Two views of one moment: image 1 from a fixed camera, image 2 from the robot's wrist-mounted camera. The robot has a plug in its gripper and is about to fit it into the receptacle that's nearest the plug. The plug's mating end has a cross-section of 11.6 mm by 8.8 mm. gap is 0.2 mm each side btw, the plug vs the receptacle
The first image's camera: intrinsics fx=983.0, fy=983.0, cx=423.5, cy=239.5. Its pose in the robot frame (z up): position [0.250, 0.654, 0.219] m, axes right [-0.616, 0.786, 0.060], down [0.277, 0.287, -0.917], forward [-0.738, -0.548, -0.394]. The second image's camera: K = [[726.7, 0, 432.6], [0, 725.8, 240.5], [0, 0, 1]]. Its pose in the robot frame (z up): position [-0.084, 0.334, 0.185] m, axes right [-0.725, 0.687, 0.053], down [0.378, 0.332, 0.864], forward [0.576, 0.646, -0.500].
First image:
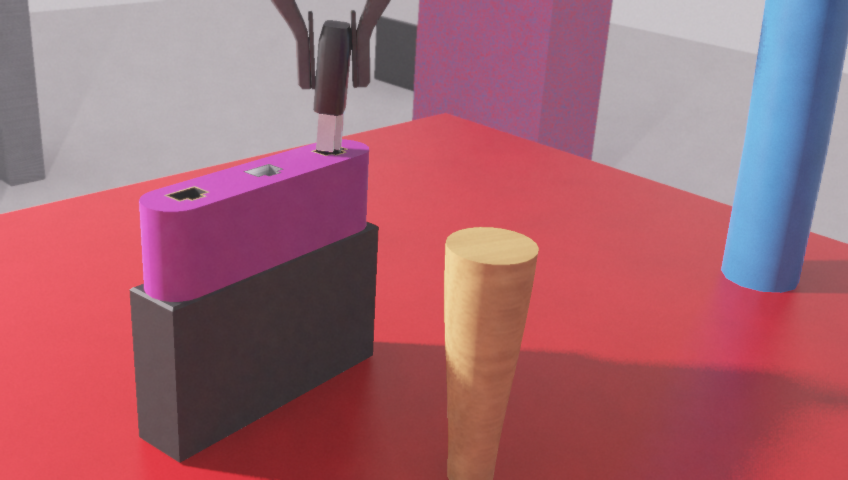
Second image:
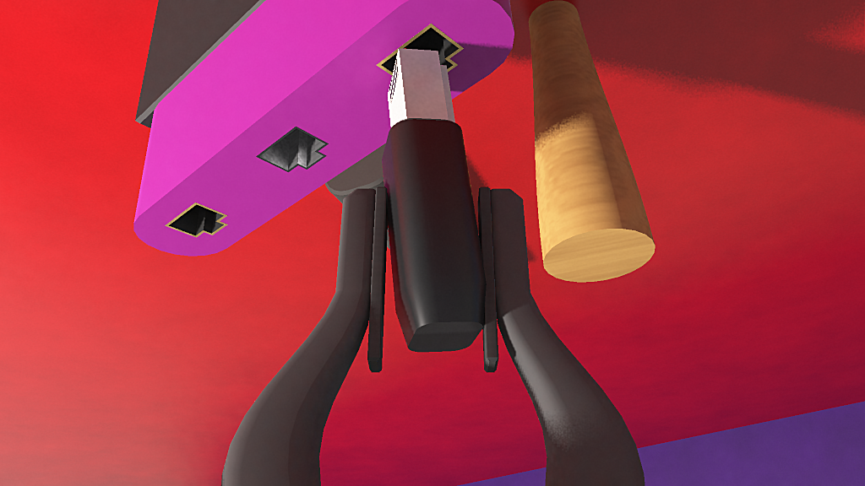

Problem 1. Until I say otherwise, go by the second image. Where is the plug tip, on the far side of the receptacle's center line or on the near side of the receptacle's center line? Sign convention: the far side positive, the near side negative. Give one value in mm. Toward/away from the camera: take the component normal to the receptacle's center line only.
1.5
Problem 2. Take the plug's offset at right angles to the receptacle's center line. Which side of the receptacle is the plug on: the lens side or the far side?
the far side
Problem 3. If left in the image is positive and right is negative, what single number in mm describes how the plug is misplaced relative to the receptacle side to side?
+1.5 mm
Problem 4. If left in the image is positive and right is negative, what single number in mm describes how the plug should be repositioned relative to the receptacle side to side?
-1.5 mm
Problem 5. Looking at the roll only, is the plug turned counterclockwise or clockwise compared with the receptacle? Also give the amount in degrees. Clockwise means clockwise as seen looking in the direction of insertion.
Counterclockwise, 34.7°
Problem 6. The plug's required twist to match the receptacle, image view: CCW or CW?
CW
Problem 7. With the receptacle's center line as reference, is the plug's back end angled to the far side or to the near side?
Far side
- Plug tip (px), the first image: [326, 146]
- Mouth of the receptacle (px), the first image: [329, 150]
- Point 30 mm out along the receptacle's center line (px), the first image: [331, 75]
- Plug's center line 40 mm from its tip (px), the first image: [334, 45]
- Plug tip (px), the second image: [411, 72]
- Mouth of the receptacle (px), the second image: [419, 56]
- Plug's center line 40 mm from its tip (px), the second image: [438, 284]
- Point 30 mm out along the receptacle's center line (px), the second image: [428, 204]
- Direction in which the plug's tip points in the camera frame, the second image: [-0.11, -0.88, 0.47]
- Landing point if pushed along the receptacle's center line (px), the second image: [411, 63]
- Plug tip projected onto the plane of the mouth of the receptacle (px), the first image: [326, 151]
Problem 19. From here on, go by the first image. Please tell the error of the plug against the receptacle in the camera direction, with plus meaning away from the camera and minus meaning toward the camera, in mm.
-1.6 mm
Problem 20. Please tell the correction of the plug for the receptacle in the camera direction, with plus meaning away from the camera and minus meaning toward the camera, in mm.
+1.6 mm
